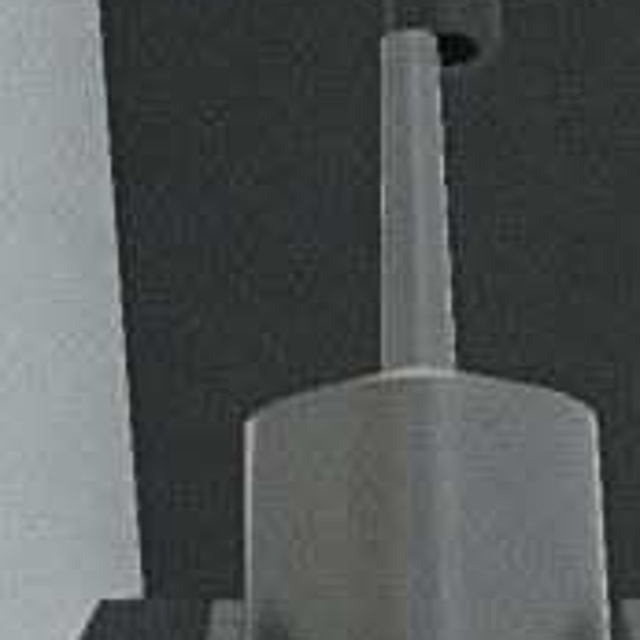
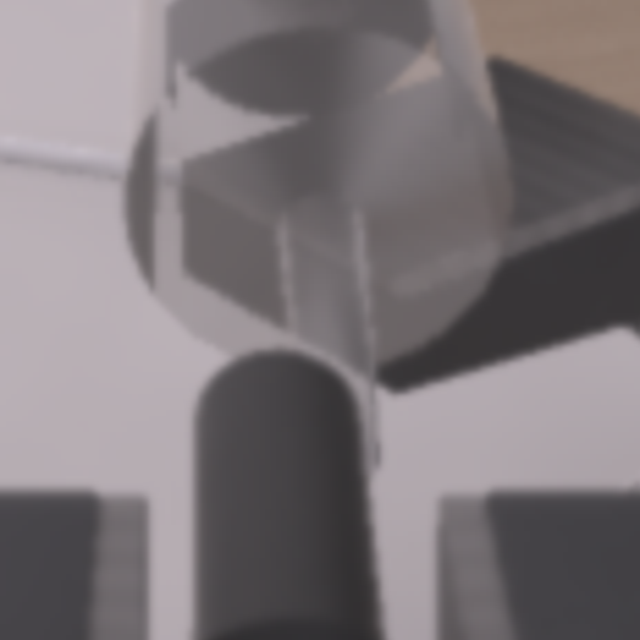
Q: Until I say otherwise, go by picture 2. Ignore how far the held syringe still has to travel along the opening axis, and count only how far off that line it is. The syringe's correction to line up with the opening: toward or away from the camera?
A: Toward

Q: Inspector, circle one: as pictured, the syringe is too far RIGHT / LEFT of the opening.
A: Right

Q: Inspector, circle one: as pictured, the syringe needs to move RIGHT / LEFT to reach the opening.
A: Left
